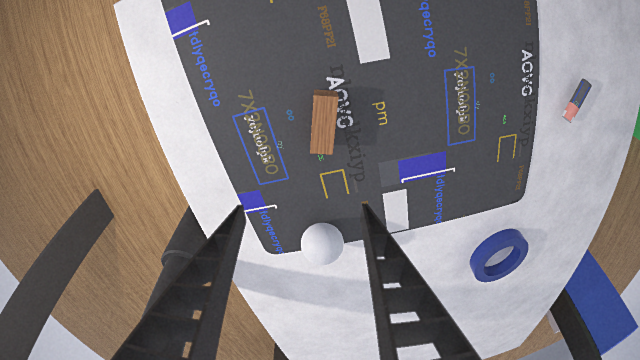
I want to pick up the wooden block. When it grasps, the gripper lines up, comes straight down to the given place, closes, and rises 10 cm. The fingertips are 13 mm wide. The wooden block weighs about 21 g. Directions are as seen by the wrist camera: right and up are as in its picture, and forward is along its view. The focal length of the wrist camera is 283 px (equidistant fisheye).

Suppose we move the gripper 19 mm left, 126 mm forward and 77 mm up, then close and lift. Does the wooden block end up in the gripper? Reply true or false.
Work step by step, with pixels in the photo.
Open fingertips: [260, 124] and [324, 122]
Their height above the table: 14 mm
Way in: a finger hits the wooden block at [324, 119].
Answer: false
